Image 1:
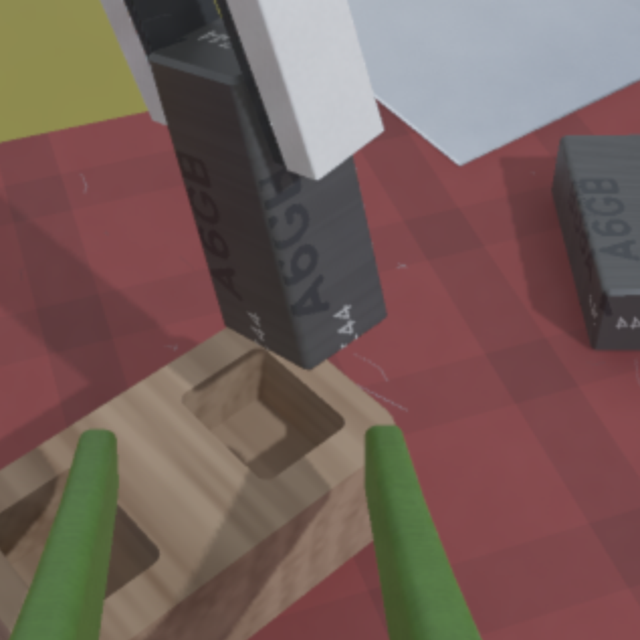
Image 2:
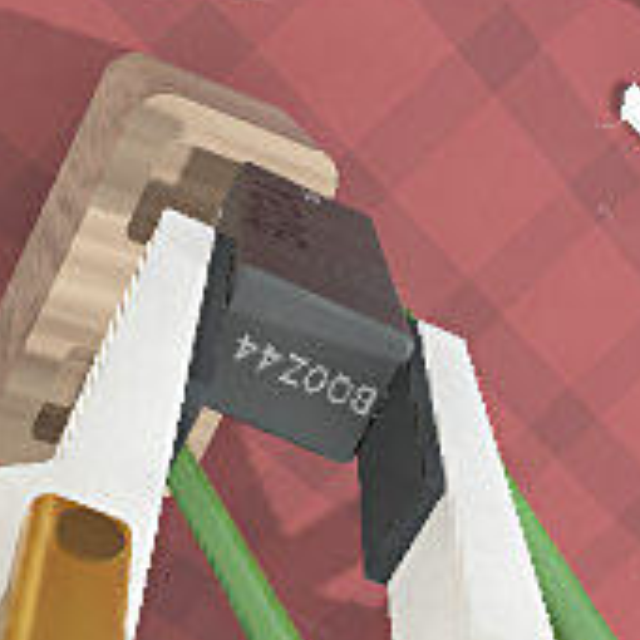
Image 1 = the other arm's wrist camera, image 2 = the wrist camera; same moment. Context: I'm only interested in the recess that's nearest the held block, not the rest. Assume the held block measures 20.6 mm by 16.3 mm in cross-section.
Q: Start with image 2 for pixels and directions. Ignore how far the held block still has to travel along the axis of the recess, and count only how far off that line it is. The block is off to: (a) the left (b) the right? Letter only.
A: b

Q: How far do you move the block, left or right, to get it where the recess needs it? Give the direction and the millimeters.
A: 6 mm left

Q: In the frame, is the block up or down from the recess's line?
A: It's up from the line in the frame.

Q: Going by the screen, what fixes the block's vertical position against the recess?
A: Bring it lower

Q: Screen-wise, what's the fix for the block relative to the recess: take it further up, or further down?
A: Take it further down on the screen.

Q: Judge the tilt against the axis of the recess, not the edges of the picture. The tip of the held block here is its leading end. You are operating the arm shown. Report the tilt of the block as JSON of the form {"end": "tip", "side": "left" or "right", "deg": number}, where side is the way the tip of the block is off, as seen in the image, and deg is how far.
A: {"end": "tip", "side": "right", "deg": 16}

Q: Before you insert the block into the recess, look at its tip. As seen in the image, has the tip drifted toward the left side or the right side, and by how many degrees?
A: The right side, 16 degrees

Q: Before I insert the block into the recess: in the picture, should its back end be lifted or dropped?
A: Dropped

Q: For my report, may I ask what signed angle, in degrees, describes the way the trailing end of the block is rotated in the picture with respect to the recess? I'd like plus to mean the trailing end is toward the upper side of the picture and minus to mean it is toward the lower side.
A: +8°
